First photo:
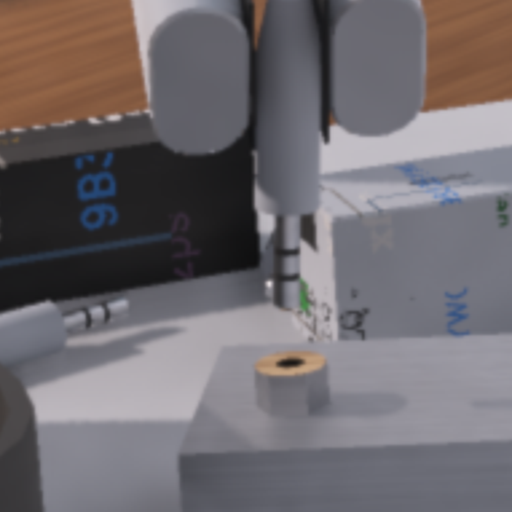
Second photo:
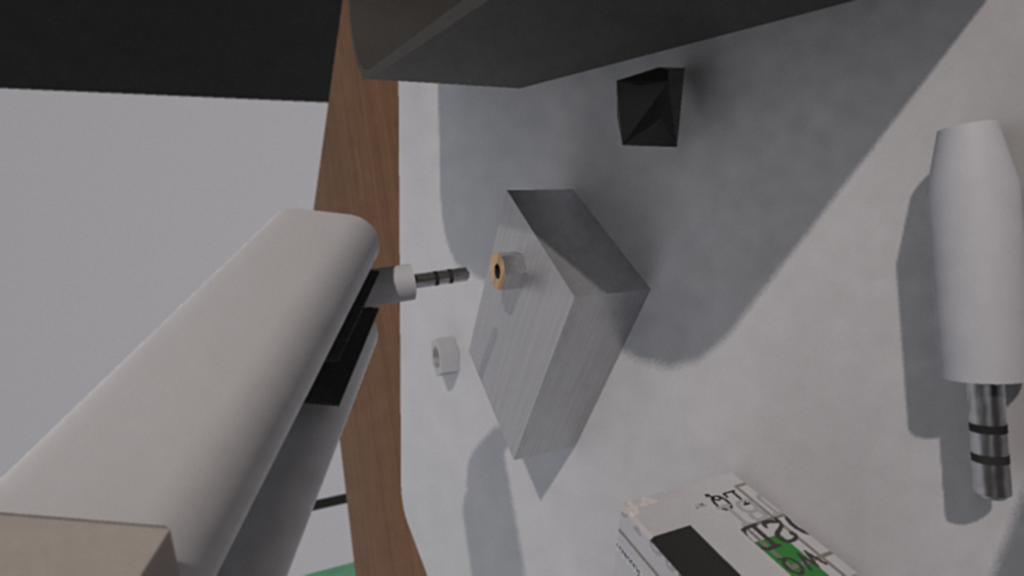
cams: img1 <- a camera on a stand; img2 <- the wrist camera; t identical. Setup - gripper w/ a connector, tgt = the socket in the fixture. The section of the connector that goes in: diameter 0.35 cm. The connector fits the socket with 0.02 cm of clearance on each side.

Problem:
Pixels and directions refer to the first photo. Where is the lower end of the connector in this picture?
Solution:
(286, 308)
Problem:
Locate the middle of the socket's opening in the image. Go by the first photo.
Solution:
(290, 363)
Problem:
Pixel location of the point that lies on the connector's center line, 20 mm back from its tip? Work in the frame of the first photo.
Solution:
(287, 163)
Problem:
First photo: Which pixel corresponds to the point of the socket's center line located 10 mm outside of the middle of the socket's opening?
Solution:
(285, 292)
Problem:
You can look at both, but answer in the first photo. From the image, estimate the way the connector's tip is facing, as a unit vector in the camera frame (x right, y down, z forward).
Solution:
[-0.04, 0.98, 0.19]
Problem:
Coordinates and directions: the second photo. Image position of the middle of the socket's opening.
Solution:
(497, 271)
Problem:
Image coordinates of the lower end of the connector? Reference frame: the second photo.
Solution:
(468, 273)
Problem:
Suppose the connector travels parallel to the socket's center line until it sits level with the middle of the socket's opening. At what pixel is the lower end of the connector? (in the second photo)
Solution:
(497, 271)
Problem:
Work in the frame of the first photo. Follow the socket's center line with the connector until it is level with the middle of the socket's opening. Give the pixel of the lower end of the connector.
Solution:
(290, 363)
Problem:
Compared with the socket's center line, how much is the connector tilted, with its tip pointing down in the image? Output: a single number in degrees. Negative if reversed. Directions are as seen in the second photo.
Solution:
-4
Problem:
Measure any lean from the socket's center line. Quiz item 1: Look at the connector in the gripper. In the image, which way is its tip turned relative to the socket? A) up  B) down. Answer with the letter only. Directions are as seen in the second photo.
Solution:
A
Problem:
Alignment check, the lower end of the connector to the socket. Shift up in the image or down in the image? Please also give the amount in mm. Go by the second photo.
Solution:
0.0 mm
